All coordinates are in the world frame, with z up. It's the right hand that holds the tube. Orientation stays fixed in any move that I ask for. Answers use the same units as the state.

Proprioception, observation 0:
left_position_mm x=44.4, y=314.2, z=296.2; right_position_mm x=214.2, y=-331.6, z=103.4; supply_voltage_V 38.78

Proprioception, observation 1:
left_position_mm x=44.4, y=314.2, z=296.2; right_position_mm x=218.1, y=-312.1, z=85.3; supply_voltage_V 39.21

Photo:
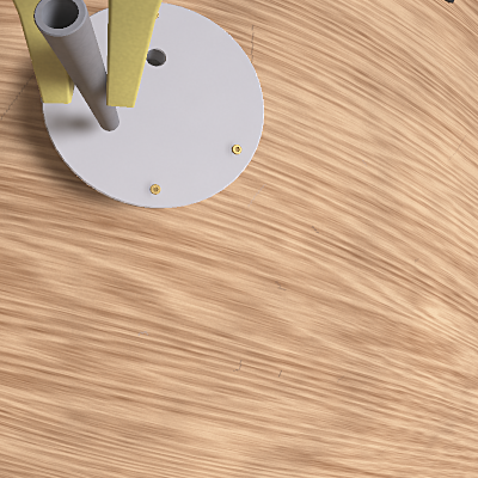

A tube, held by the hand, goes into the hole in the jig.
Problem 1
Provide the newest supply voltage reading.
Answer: 39.21 V
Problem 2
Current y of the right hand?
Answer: -312.1 mm
